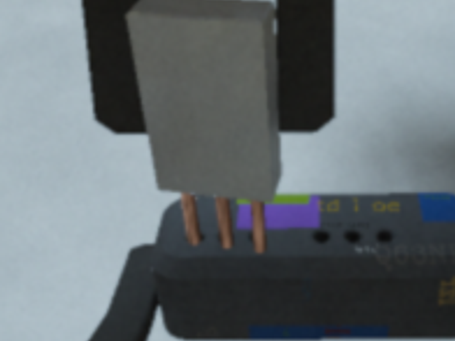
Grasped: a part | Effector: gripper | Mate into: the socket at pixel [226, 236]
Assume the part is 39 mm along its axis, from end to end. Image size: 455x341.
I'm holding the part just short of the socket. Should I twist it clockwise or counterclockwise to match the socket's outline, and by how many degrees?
Counterclockwise, 10 degrees.
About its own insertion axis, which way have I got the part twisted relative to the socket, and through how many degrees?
Clockwise, through 10 degrees.
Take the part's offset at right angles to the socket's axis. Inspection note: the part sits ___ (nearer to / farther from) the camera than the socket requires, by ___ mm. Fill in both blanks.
Nearer to, 7 mm
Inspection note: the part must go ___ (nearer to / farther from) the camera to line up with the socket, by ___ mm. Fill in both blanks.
Farther from, 7 mm
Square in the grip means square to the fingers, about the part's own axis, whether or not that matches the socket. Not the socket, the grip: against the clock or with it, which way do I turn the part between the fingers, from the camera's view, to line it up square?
against
